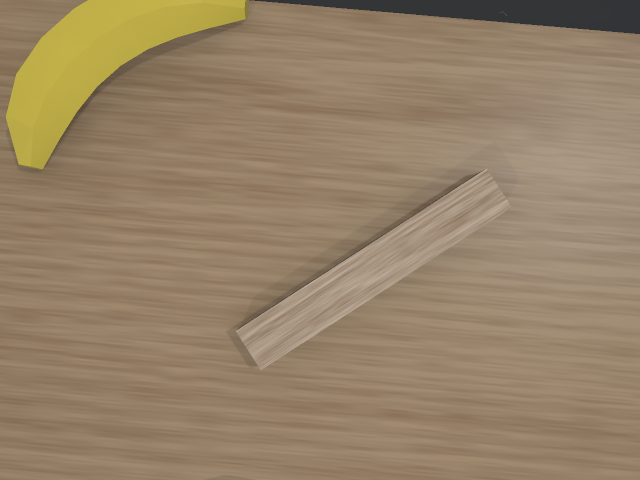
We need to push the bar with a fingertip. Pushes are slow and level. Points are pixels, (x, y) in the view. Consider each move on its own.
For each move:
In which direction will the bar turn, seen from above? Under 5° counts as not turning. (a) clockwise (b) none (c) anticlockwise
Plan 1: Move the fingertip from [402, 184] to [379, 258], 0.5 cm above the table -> a
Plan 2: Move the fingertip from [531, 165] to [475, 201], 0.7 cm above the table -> b
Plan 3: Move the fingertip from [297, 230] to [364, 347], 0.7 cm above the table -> c
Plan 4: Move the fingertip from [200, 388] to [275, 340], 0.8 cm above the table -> b
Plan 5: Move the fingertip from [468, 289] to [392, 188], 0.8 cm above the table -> c
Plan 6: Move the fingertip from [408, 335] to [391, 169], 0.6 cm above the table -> c
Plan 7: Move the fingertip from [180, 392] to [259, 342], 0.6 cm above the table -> b
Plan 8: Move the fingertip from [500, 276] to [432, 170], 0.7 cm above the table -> c
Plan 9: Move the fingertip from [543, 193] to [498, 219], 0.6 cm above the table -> b
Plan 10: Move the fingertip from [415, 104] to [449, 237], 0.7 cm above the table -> a
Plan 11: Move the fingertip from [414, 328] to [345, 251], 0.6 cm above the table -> a
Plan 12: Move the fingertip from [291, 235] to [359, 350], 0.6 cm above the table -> c
